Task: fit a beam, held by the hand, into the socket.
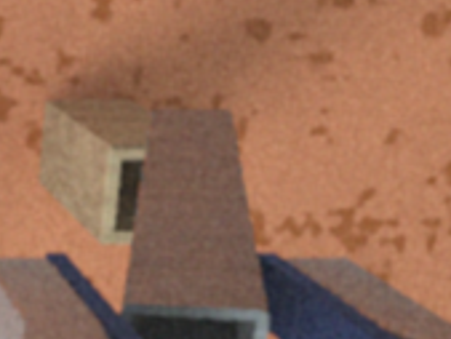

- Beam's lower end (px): (189, 147)
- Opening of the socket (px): (155, 195)
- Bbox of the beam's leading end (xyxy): [147, 109, 233, 185]
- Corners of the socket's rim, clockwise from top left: (121, 158), (198, 158), (189, 232), (113, 232)
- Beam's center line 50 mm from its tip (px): (189, 248)
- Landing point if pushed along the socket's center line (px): (183, 143)

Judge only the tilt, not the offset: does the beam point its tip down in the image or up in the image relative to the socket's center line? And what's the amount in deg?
0°

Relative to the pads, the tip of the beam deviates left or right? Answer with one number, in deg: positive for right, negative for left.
19

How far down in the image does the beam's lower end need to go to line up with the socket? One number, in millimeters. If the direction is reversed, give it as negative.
7.1

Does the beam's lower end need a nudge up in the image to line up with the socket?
No
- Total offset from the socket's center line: 7.7 mm
